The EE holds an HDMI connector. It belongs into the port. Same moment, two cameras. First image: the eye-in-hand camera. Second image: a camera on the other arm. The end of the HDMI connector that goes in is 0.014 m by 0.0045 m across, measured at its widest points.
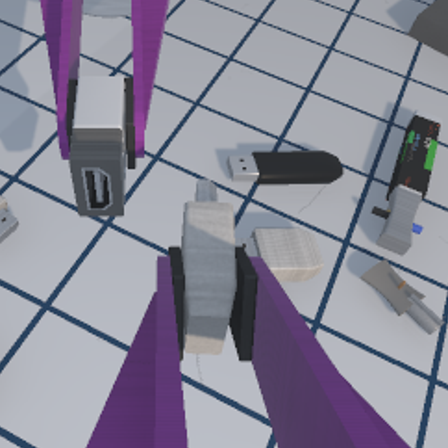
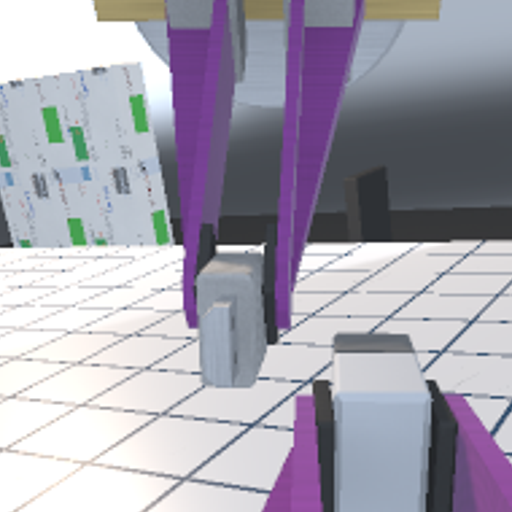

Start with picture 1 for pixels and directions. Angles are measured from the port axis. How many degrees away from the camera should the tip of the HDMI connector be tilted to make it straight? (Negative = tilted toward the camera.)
-2°
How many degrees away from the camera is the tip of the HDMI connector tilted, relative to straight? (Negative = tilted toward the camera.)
2°
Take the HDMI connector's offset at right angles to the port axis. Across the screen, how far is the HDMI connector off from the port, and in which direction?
25.2 mm to the right
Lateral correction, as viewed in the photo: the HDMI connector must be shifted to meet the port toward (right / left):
Left
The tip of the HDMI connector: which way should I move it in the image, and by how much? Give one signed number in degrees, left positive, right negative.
3°
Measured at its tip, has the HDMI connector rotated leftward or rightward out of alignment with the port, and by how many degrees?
Rightward, 3°
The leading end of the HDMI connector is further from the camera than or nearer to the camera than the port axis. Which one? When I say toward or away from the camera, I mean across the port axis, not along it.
Nearer
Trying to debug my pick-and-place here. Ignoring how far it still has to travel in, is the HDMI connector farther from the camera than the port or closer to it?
Closer
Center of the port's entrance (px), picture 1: [98, 190]
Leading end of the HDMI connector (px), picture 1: [204, 199]
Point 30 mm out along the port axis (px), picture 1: [90, 298]
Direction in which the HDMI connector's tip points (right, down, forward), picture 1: [0.05, -0.83, 0.56]
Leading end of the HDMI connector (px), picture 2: [216, 348]
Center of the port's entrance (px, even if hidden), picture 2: [369, 398]
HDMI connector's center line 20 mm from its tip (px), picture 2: [235, 316]
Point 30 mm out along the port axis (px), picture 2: [362, 348]
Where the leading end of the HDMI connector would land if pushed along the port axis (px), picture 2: [210, 361]
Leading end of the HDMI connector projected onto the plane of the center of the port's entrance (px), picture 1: [203, 174]
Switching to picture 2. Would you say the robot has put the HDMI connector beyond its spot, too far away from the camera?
No
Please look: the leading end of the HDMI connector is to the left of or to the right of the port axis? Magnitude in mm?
25.8 mm left
